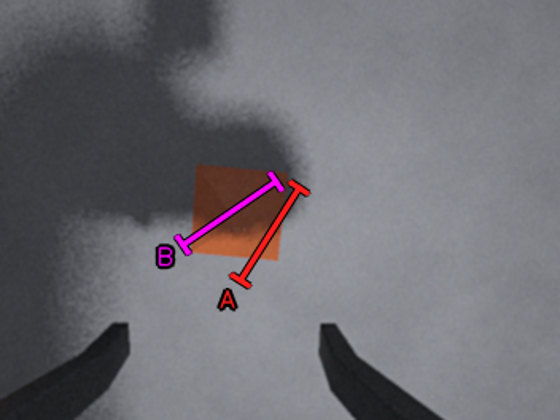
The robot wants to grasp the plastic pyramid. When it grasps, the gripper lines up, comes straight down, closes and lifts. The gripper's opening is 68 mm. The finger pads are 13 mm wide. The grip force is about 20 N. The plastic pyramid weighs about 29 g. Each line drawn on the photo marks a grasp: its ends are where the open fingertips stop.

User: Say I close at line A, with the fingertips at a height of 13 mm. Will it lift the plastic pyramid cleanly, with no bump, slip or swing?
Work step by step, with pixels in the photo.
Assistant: Open fingertips: (240, 280) and (299, 187)
Way in: clear.
The fingers overlap it by 3 mm from their tips.
They meet a corner or a slope.
That's too steep for friction to hold.
Answer: No
